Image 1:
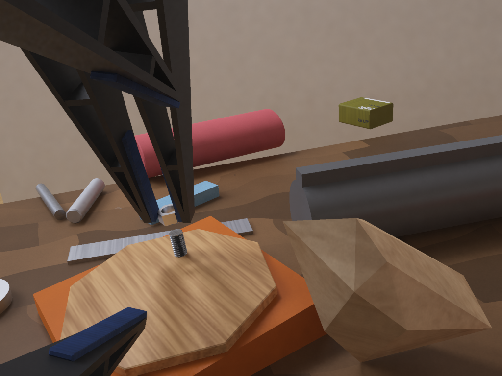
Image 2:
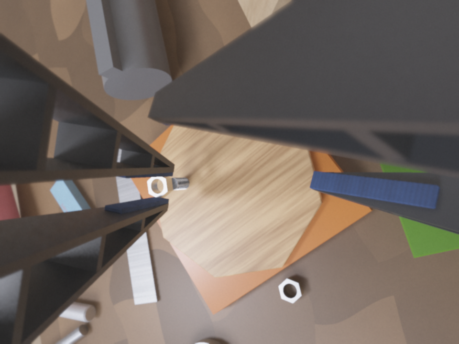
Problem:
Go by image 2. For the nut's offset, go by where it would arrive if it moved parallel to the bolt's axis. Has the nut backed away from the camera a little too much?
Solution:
Yes
